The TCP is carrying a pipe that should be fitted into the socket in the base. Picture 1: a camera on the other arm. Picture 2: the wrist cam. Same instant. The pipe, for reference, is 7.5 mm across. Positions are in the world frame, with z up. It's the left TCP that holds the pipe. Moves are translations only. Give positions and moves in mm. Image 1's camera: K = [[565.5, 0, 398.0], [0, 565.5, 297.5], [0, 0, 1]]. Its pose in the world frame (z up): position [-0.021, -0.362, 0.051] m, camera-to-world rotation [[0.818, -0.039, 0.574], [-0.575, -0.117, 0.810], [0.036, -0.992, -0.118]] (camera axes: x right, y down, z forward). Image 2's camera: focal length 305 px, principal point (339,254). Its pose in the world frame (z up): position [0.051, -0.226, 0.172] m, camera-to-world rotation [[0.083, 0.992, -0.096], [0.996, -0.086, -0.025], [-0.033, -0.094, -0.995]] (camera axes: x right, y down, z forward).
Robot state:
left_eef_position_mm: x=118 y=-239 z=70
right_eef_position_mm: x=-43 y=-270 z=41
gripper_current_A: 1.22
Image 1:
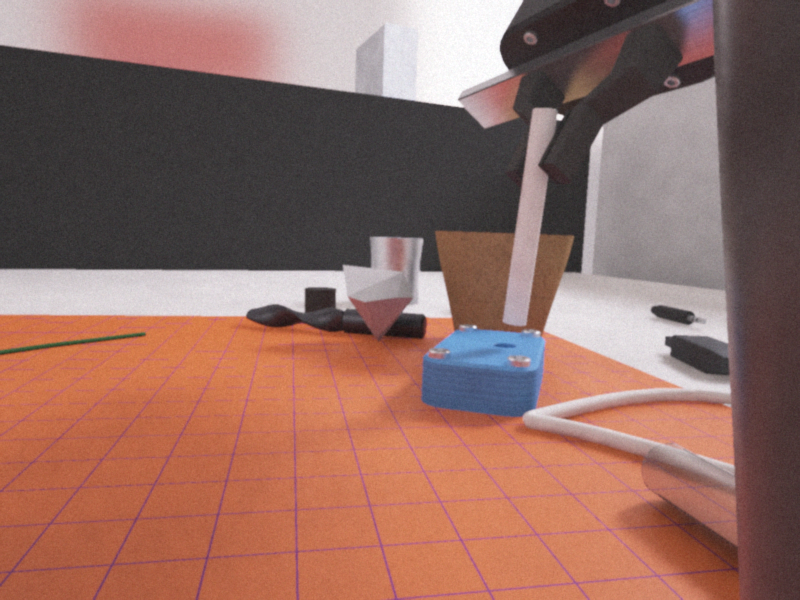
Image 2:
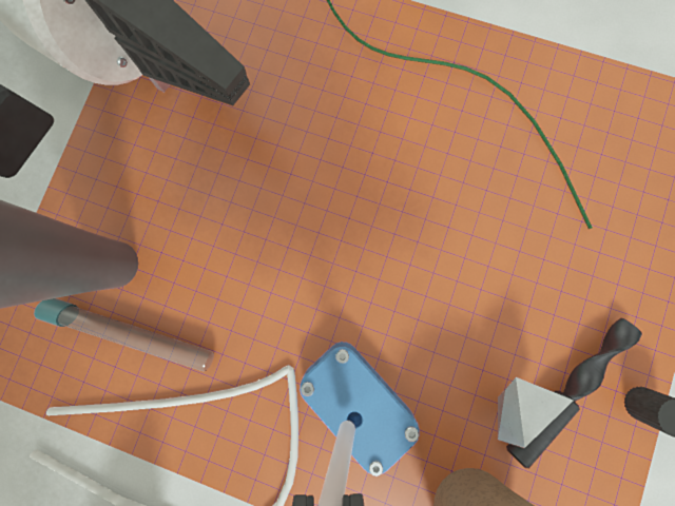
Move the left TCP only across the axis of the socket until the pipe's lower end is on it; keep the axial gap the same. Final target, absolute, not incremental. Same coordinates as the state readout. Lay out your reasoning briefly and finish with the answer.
Now at x=118 y=-239 z=70
Move by x=0 y=4 z=0
x: 118 + 0 = 118
y: -239 + 4 = -235
z: 70 + 0 = 70
So: x=118 y=-235 z=70
